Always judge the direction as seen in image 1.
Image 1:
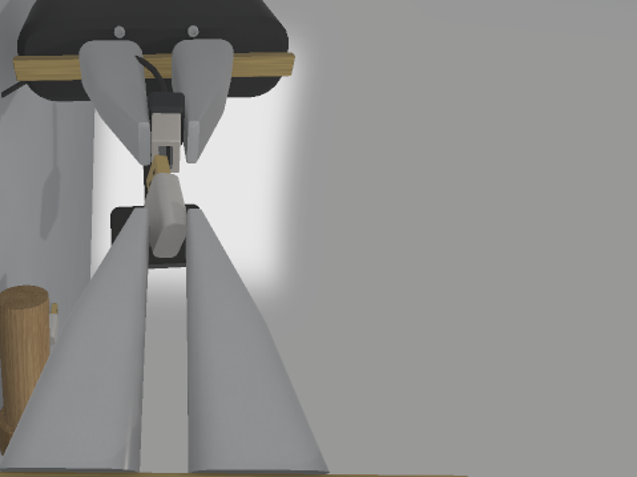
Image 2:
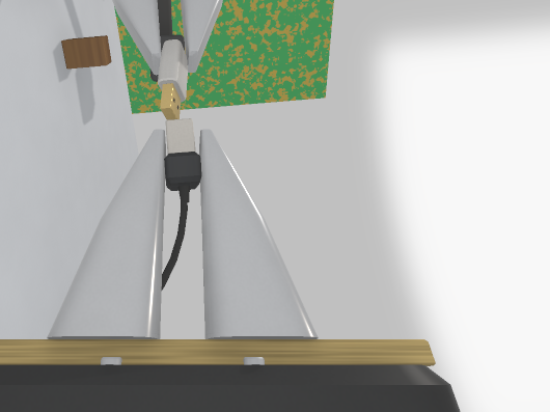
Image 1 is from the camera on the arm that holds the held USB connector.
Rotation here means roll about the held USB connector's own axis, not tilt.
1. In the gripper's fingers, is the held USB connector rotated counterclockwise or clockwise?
clockwise
